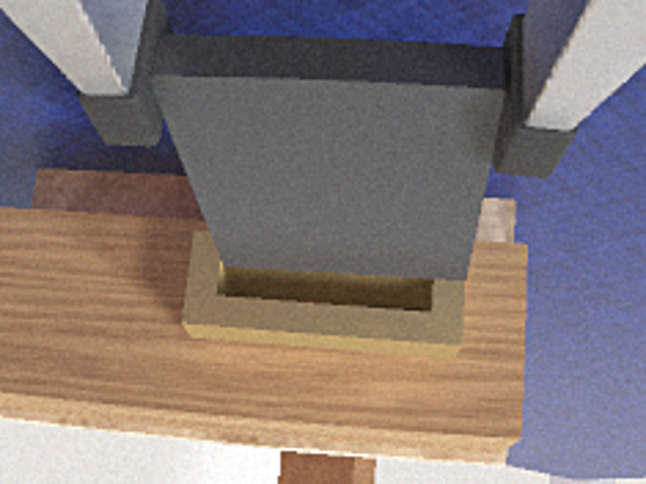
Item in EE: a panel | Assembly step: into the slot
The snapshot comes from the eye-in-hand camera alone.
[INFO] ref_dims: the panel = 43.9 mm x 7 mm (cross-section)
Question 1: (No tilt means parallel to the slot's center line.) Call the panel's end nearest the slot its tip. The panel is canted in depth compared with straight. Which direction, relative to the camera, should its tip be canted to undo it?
Away from the camera

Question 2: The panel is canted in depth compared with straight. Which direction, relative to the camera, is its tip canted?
Toward the camera

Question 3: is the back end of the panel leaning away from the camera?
yes

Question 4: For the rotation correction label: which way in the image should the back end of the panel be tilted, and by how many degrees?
Right, 2.0°

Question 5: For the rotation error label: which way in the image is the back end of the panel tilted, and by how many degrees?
Left, 2.0°

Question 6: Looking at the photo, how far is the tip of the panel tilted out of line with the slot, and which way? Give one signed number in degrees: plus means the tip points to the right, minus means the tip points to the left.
2.0°

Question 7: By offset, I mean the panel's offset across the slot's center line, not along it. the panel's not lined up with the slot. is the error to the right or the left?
to the right

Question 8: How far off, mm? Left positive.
-4.2 mm

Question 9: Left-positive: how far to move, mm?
4.2 mm

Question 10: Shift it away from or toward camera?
Away

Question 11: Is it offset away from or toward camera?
Toward
